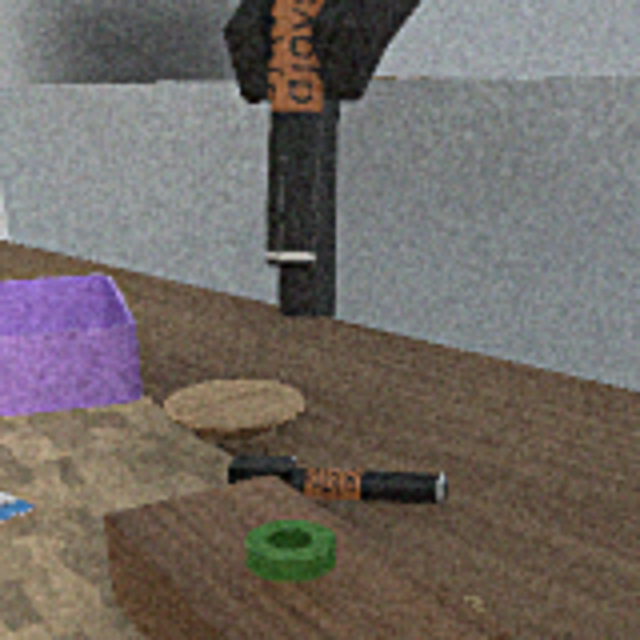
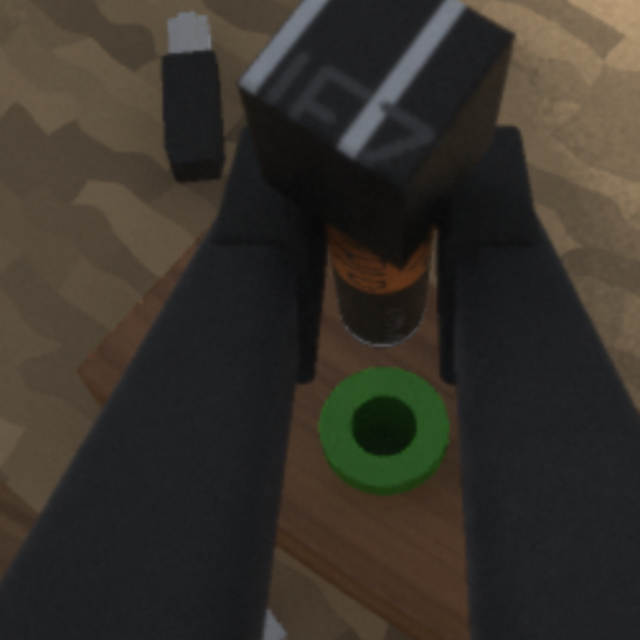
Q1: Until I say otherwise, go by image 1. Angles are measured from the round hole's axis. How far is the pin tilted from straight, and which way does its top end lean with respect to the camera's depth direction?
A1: 10 degrees, top end away from the camera
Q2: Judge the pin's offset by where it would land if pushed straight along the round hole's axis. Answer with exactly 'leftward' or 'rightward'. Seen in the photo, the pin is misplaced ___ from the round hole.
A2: rightward
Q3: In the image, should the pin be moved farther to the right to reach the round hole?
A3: No
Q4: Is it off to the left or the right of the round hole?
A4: right
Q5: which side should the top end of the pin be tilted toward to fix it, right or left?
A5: left
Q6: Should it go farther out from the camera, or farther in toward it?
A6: Farther in toward the camera, 6 mm.
